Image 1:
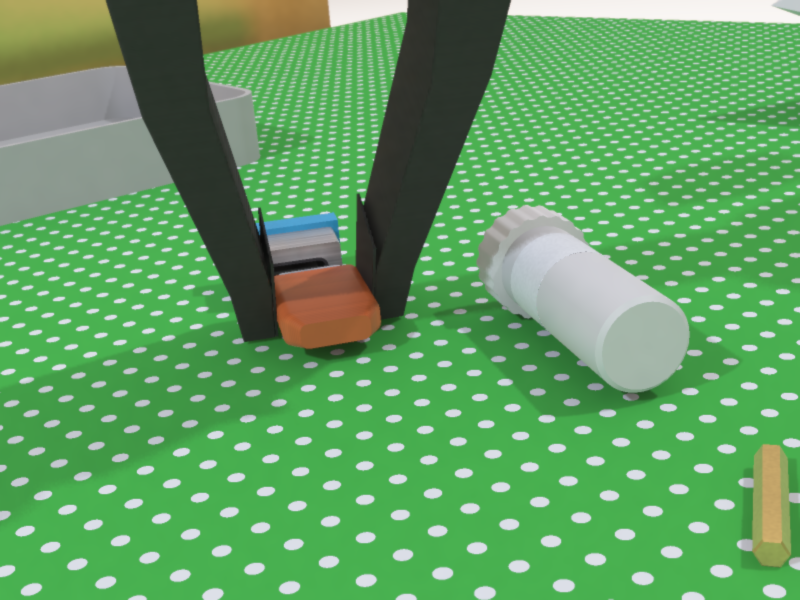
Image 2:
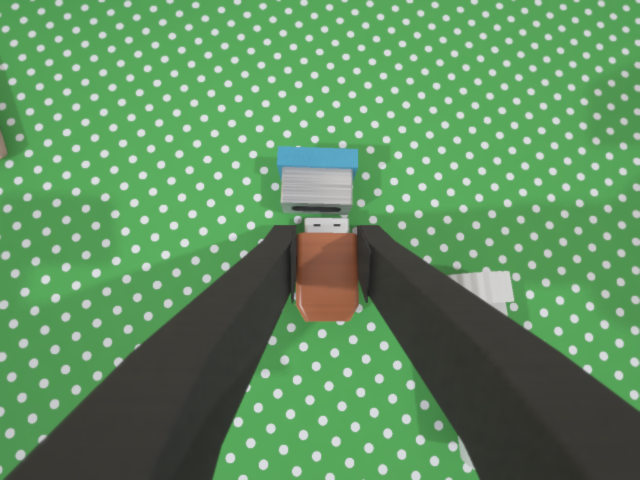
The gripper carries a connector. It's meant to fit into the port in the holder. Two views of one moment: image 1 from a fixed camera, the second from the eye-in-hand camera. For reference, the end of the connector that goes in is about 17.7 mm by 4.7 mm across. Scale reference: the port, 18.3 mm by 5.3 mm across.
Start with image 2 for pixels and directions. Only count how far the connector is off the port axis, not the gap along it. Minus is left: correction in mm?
-4 mm
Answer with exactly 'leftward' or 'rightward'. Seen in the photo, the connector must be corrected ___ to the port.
leftward
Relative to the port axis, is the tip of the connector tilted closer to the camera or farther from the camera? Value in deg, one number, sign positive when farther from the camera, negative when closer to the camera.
-1
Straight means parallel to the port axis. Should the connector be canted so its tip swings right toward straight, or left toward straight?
Right
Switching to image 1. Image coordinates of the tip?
[310, 276]
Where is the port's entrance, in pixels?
[292, 273]
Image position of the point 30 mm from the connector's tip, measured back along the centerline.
[329, 317]
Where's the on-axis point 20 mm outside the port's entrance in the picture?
[301, 298]
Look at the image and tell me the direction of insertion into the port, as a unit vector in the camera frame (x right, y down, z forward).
[-0.20, -0.34, 0.92]
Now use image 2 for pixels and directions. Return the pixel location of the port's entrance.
[316, 209]
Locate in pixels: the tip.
[326, 219]
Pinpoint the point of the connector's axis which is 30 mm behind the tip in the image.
[327, 295]
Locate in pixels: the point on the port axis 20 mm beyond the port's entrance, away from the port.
[314, 258]
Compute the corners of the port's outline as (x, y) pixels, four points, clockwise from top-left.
[293, 206], [339, 207], [338, 211], [293, 210]
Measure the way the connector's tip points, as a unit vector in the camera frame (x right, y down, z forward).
[0.00, -0.99, 0.17]
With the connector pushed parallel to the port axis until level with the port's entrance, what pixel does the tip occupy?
[326, 209]
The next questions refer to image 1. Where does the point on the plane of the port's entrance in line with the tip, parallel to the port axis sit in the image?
[308, 272]
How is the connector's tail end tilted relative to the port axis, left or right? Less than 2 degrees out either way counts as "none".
none
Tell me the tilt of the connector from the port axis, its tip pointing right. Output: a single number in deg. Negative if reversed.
-1
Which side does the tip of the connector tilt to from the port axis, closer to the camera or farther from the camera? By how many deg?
Closer, 1 degree
